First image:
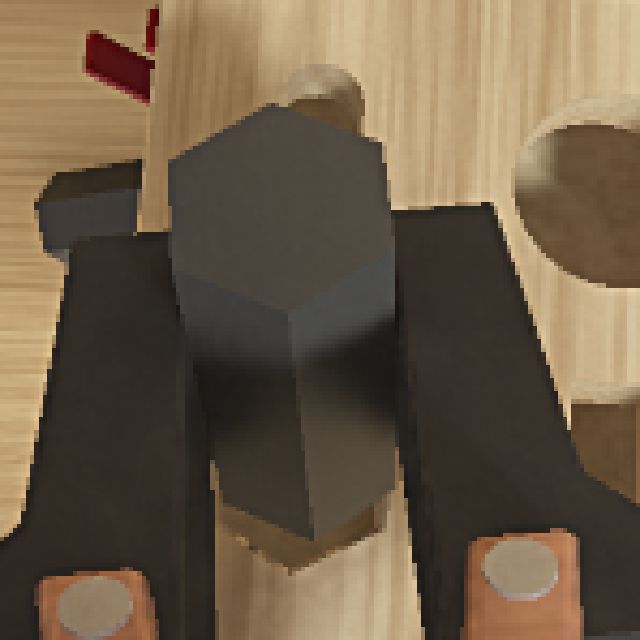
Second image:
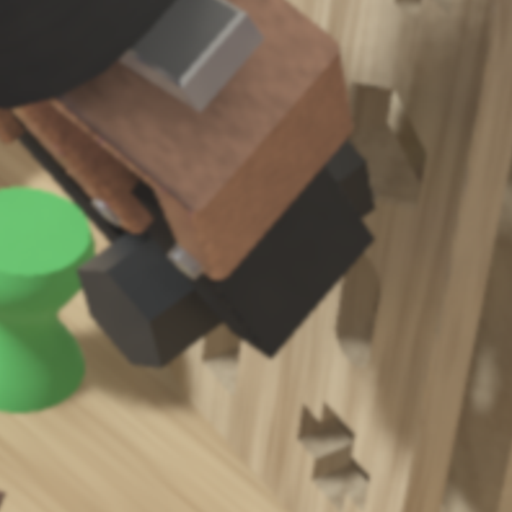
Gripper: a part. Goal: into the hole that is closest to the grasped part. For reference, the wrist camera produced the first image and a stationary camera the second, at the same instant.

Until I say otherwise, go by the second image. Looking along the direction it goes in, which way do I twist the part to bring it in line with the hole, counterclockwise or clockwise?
Twist it 8.0° clockwise.
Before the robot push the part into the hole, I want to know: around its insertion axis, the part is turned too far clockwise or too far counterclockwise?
Too far counterclockwise
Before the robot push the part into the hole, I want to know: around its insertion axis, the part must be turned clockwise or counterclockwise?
Clockwise
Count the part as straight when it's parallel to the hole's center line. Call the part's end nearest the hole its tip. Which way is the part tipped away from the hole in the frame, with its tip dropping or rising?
rising
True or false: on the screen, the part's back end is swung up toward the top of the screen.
False
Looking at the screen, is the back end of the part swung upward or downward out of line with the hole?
downward
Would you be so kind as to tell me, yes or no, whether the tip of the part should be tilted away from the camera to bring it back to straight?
Yes
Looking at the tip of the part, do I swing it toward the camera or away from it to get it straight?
Away
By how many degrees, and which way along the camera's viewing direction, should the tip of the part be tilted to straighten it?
4.0° away from the camera
